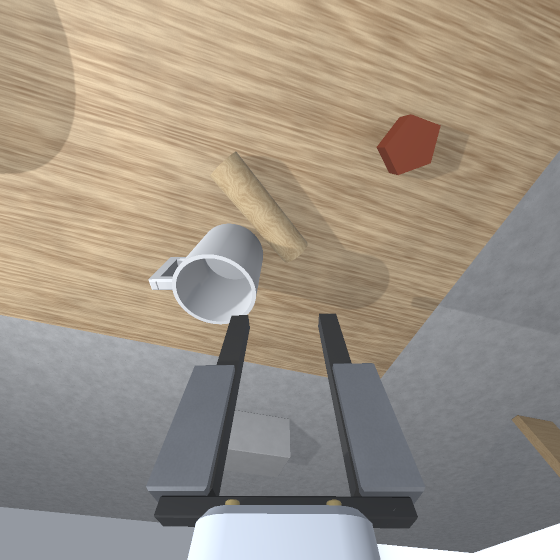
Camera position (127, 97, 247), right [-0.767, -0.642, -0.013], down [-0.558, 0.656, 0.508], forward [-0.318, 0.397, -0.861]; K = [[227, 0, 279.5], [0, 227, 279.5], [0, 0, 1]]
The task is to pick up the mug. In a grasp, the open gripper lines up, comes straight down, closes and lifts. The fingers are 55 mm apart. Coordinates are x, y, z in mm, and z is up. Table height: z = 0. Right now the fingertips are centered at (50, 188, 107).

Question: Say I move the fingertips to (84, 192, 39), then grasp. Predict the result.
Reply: It's held firmly, and lifts cleanly.

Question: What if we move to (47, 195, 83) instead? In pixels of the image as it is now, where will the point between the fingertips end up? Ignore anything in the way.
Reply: (281, 308)

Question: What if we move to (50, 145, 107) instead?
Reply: (322, 284)
